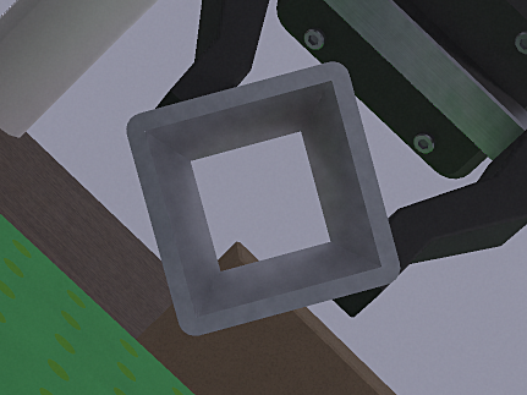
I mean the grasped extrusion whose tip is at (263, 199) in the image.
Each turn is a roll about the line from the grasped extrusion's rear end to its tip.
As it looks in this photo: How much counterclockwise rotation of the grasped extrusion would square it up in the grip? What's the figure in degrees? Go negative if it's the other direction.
32

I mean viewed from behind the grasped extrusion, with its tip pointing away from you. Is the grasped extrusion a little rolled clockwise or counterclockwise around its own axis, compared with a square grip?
Counterclockwise

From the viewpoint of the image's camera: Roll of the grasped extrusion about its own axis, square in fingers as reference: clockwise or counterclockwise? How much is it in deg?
32° clockwise

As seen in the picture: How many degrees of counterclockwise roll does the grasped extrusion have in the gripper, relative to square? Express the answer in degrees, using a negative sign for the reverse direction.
-32
